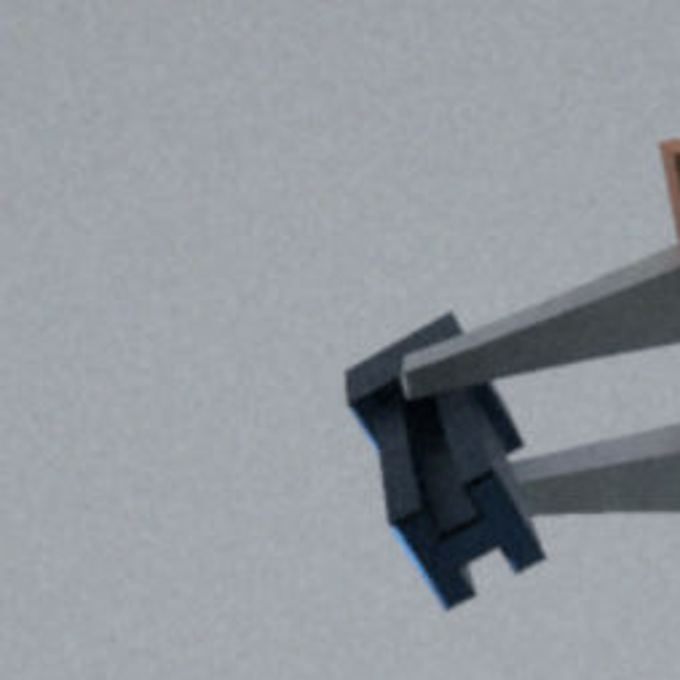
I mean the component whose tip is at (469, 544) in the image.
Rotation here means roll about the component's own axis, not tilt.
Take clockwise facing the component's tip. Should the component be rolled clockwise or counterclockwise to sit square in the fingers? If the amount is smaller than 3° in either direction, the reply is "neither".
Clockwise
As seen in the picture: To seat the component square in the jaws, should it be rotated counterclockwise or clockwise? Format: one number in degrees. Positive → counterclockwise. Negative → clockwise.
-14.6
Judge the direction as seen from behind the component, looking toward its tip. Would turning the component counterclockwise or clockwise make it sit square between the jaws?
Counterclockwise
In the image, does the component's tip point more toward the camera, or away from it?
Toward
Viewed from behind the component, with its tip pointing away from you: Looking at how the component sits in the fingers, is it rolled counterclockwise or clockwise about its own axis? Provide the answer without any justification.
Clockwise
